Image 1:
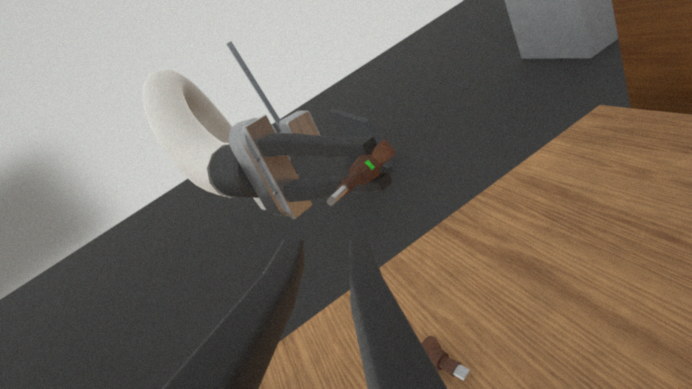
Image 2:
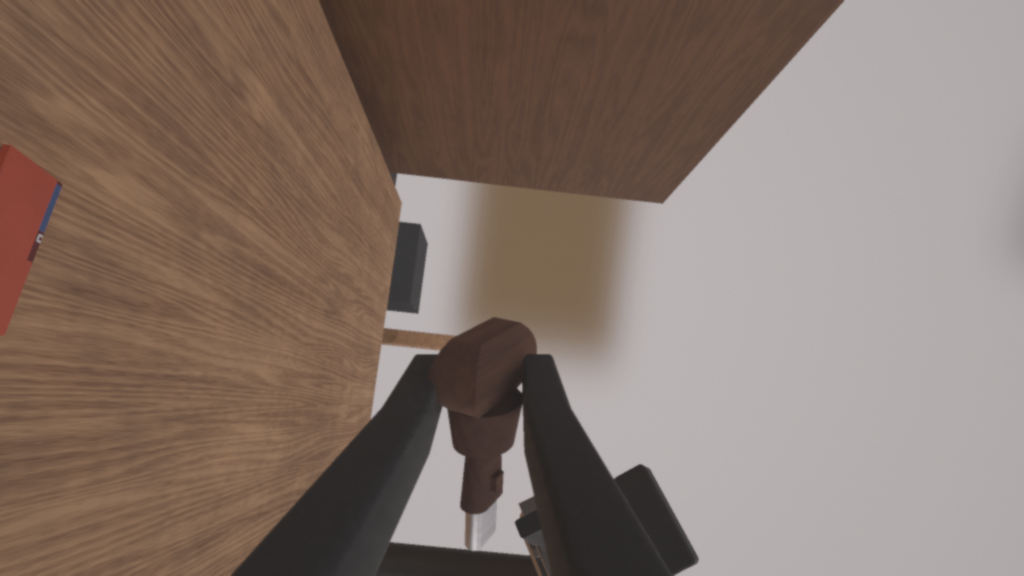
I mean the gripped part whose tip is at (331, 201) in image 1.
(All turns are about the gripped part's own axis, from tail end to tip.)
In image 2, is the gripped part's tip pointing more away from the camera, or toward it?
Away
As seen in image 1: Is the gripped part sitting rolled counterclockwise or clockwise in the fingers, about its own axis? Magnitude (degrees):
Counterclockwise, 27.3°
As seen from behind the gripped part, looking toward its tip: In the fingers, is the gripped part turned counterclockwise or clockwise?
Clockwise
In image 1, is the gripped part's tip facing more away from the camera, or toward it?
Toward
